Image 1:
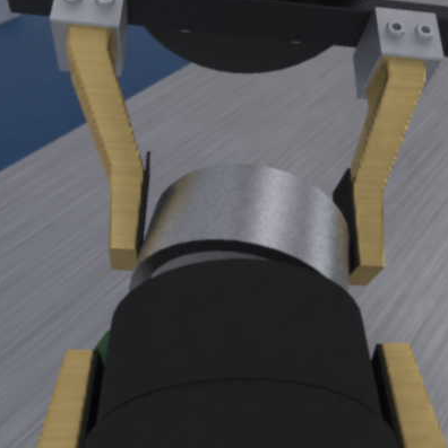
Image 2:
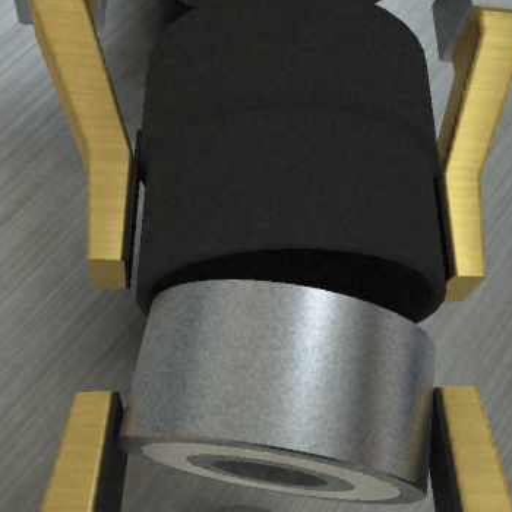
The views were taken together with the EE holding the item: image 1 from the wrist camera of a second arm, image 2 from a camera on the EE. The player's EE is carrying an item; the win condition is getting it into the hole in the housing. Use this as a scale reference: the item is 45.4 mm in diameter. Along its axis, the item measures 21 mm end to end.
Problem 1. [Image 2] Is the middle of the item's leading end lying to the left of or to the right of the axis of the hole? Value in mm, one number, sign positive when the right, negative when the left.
0.0
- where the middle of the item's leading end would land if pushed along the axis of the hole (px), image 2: [291, 305]
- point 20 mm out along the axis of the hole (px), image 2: [293, 434]
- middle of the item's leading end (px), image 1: [236, 311]
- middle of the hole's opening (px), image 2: [291, 305]
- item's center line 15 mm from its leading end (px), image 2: [276, 431]
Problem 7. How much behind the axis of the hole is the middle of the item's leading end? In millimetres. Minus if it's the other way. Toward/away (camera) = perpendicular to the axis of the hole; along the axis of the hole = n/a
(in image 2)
-0.1
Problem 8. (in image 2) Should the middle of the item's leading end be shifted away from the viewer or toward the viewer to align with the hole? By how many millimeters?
0.1 mm away
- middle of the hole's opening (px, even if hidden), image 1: [236, 333]
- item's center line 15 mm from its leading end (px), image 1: [245, 255]
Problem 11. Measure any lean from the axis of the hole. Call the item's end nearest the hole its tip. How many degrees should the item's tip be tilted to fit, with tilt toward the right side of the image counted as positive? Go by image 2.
-10°
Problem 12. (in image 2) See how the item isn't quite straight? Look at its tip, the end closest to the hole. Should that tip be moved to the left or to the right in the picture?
Left
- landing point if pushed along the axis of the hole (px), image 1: [236, 333]
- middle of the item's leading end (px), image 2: [291, 334]
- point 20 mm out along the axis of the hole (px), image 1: [234, 253]
